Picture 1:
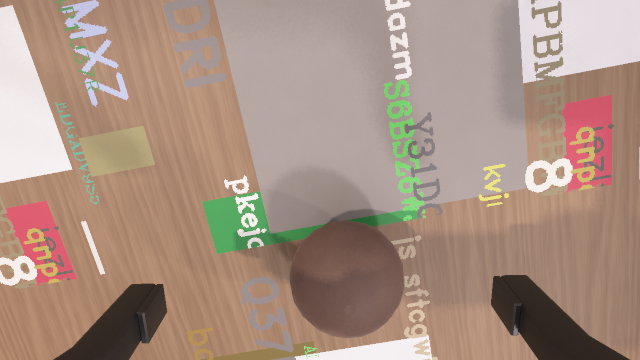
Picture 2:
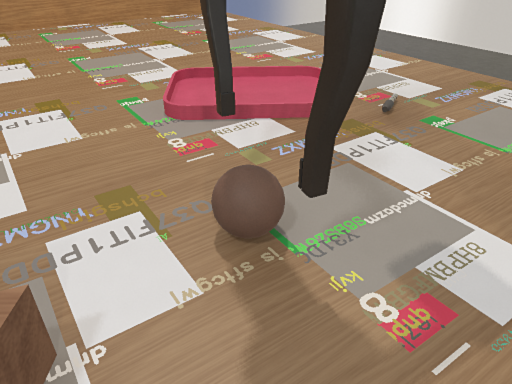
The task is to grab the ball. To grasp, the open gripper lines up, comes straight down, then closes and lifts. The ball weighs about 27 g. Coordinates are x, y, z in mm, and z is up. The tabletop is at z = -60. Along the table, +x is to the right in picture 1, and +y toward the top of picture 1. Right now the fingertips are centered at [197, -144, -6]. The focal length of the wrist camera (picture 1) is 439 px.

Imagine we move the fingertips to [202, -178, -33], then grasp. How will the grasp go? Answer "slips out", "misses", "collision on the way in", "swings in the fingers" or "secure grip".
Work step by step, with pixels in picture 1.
Open fingertips: [210, 336] and [469, 330]
Their height above the table: 27 mm
Way in: clear.
The fingers overlap it by 9 mm from their tips.
They meet a corner or a slope.
That's too steep for friction to hold.
Answer: slips out
